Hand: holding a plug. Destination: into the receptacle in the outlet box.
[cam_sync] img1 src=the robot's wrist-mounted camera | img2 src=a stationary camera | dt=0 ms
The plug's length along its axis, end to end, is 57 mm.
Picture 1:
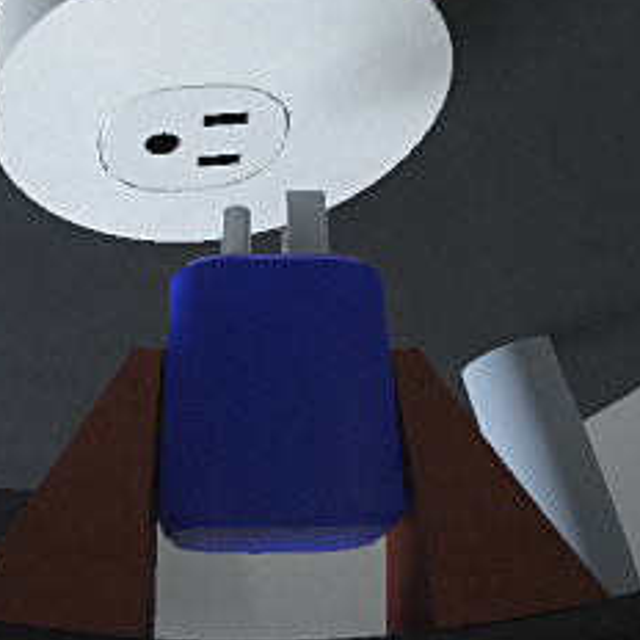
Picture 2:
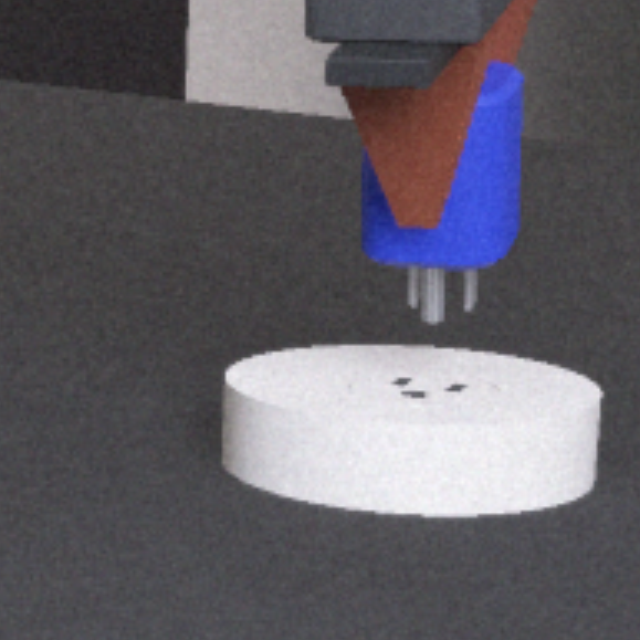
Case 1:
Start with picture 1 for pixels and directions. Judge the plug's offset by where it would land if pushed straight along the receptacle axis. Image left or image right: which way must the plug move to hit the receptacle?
Image left
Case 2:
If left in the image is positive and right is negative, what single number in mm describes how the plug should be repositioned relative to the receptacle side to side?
+10.7 mm
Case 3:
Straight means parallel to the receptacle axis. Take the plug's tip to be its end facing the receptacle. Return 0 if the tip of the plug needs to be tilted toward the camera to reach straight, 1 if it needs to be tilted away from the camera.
0
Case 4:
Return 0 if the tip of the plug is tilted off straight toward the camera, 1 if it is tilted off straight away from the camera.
1
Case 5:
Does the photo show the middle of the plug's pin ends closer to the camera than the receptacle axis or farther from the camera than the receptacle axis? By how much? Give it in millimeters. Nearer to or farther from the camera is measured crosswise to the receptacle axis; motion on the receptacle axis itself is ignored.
Farther, 1.9 mm
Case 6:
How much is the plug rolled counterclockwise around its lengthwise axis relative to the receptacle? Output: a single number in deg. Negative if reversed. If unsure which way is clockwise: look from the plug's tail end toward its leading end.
4
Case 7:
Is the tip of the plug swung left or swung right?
It's swung right.
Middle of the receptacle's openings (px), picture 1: (194, 142)
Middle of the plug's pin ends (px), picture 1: (271, 211)
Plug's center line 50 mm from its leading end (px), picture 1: (277, 496)
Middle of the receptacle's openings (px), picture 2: (422, 389)
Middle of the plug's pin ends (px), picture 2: (438, 311)
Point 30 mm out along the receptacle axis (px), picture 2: (430, 262)
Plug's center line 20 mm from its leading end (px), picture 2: (440, 231)
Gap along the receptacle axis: 16.4 mm
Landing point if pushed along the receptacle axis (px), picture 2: (434, 379)
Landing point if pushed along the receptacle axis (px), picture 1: (253, 136)
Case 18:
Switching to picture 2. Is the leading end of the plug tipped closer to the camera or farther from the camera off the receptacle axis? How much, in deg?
Farther, 10 degrees
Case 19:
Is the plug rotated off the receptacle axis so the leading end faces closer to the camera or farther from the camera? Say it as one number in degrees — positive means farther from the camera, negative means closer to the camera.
10
